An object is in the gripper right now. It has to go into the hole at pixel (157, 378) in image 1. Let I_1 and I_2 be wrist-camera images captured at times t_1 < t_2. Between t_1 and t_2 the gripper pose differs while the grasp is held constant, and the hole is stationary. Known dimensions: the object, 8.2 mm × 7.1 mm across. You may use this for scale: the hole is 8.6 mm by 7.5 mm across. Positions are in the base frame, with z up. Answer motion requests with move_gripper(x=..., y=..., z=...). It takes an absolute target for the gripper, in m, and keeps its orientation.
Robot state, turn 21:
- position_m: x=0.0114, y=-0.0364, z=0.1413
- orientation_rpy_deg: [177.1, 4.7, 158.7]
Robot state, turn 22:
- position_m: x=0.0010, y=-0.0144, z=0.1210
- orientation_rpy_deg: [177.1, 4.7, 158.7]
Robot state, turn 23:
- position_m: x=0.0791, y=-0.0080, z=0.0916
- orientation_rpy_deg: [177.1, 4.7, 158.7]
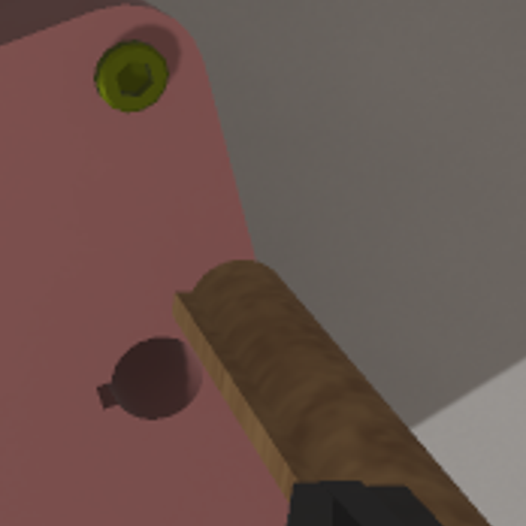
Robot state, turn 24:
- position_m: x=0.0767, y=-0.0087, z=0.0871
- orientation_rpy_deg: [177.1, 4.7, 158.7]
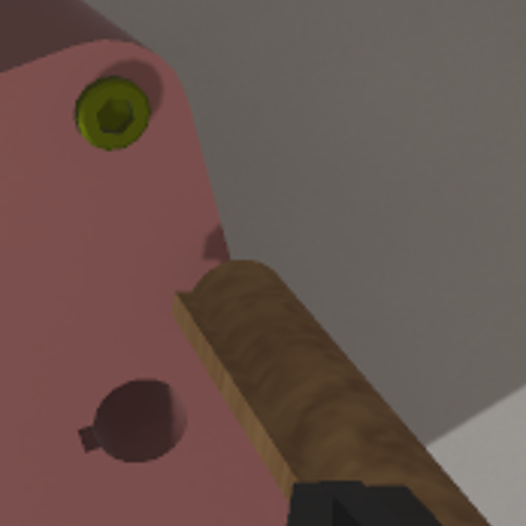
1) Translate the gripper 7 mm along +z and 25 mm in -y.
move_gripper(x=0.0767, y=-0.0337, z=0.0941)

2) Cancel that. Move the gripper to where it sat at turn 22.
move_gripper(x=0.0010, y=-0.0144, z=0.1210)
